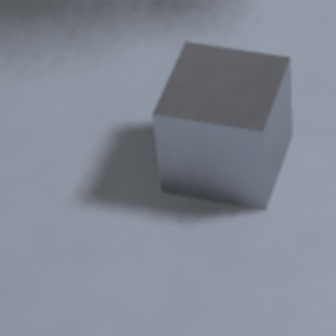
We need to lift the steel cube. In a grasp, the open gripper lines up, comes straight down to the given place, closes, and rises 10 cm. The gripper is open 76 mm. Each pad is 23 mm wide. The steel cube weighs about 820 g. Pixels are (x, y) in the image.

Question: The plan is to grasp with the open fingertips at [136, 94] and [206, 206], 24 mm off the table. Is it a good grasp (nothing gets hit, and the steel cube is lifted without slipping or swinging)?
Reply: No.
